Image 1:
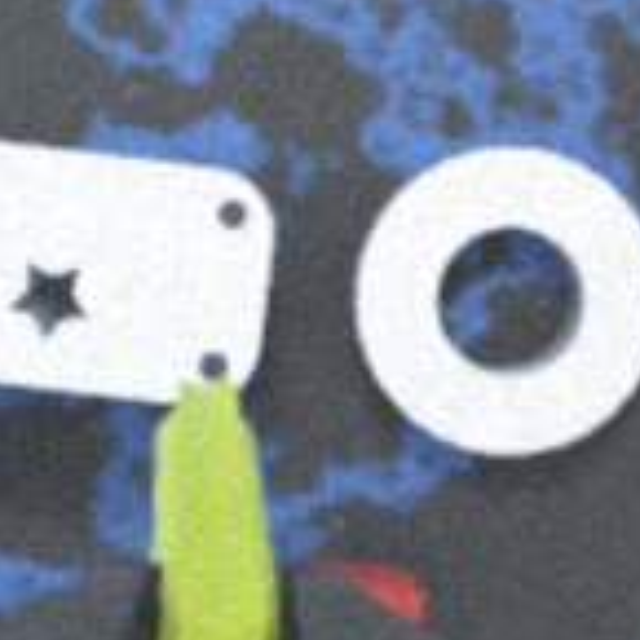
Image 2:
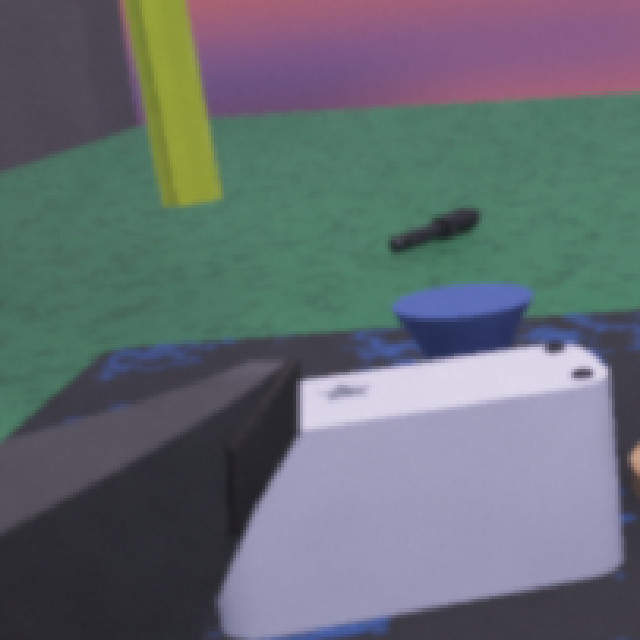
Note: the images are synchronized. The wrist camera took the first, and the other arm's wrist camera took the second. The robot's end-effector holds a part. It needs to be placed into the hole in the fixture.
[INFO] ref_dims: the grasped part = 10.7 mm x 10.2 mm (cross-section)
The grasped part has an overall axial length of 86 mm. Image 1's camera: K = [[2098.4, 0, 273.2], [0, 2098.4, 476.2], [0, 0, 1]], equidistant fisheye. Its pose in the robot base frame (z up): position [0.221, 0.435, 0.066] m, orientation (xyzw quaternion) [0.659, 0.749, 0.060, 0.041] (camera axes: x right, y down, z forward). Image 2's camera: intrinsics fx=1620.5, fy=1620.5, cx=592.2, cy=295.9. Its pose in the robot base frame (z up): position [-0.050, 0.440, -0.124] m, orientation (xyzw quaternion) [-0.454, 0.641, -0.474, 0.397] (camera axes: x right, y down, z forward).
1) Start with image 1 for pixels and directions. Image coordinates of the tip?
(204, 414)

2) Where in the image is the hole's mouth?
(49, 299)

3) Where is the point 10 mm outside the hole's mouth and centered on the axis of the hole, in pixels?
(42, 304)

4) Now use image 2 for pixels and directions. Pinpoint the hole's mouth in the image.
(344, 391)

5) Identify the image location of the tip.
(193, 202)

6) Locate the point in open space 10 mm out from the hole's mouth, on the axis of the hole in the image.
(338, 339)

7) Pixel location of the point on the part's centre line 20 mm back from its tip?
(173, 92)

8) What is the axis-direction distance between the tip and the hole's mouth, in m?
0.037 m

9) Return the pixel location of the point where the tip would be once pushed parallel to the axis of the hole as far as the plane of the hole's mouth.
(221, 398)

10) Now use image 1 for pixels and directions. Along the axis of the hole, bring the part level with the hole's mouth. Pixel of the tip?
(208, 381)

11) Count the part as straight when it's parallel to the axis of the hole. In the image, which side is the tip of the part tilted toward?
Left

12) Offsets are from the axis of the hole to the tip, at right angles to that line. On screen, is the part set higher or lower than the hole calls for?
lower

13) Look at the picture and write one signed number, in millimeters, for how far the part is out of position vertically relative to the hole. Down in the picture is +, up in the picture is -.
+11 mm

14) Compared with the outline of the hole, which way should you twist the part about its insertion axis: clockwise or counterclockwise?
Twist it clockwise.

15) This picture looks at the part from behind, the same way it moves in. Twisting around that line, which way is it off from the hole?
Counterclockwise.

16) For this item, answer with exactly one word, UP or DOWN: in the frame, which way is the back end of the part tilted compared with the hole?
DOWN

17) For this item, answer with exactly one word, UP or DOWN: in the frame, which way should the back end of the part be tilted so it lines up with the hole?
UP
